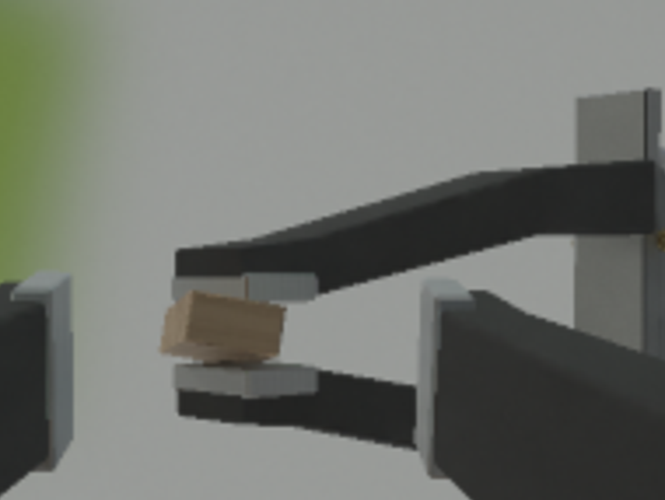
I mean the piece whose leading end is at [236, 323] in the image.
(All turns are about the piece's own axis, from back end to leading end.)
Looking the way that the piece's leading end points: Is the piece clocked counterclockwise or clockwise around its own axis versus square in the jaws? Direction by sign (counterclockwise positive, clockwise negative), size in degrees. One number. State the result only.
11
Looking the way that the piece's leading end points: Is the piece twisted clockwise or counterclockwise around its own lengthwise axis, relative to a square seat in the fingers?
counterclockwise
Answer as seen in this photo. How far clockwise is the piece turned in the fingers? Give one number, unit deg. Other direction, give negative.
11
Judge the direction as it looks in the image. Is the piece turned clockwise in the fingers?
yes
